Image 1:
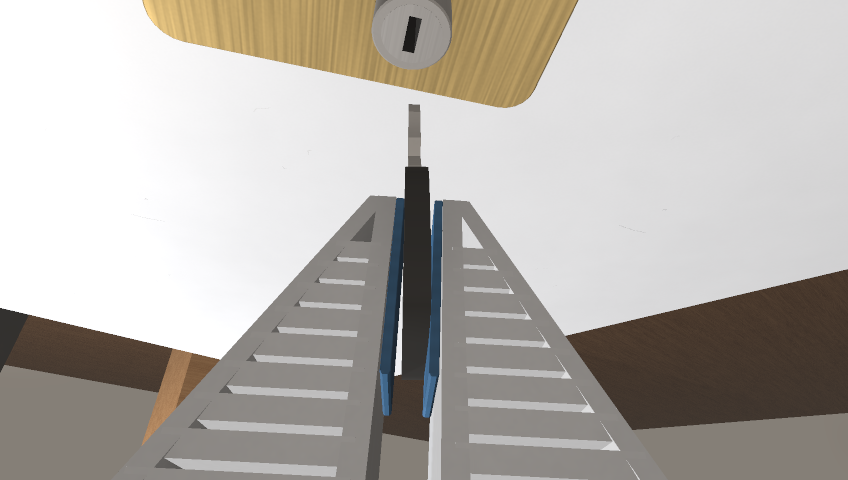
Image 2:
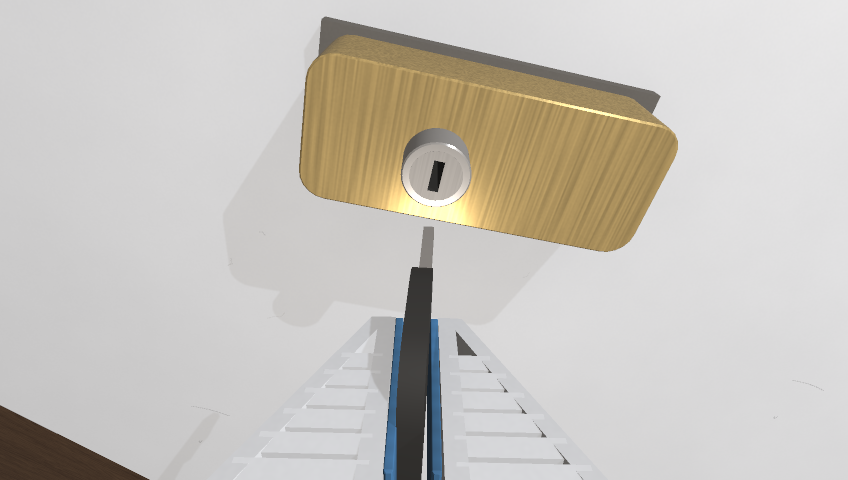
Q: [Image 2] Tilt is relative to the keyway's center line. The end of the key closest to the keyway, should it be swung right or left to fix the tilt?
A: It should be swung left.
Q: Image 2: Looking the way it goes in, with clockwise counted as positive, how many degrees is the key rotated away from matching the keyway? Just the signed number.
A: -10
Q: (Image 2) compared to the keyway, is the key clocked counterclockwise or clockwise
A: counterclockwise
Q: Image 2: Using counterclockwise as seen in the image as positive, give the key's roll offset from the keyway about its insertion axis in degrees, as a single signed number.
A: 10
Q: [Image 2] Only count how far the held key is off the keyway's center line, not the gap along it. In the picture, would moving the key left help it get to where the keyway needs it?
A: No
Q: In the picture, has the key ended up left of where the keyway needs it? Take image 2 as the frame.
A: Yes
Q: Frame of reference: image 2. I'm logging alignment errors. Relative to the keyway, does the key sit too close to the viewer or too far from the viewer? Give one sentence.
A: It sits too far from the viewer.
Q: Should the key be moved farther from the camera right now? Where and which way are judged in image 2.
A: No
